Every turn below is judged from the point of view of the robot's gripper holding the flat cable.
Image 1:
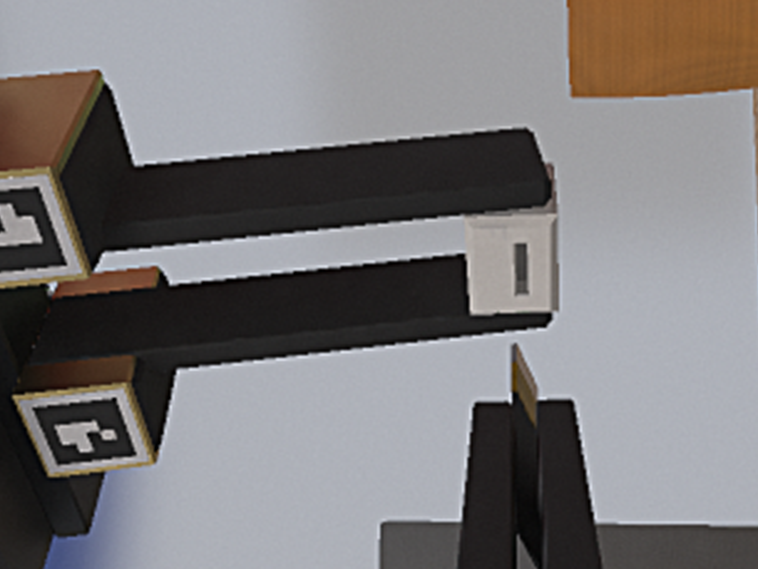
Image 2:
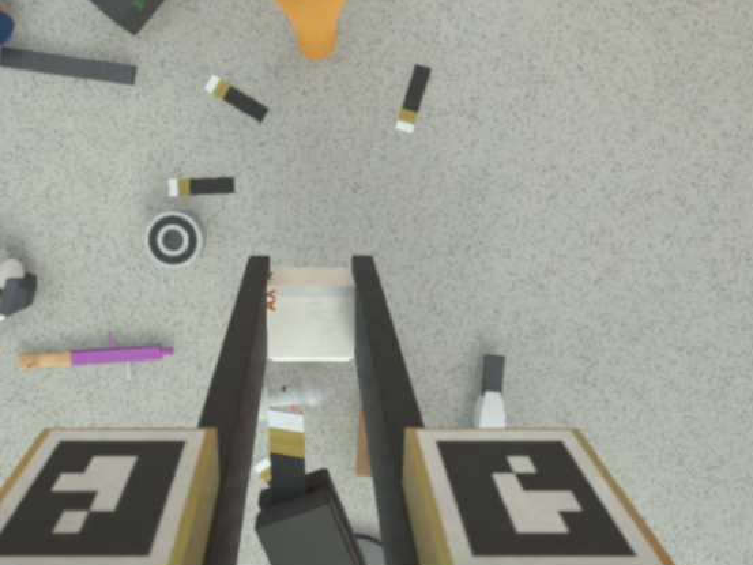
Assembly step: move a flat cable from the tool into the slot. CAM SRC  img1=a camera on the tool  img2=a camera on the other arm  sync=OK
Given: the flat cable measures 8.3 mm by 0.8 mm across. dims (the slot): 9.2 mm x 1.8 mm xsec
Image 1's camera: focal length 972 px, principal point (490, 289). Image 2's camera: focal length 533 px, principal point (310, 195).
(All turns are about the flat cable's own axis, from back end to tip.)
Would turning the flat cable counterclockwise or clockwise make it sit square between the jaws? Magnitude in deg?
clockwise, 19 degrees

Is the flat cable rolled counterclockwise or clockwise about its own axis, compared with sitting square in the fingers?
counterclockwise

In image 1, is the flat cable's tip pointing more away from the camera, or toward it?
away
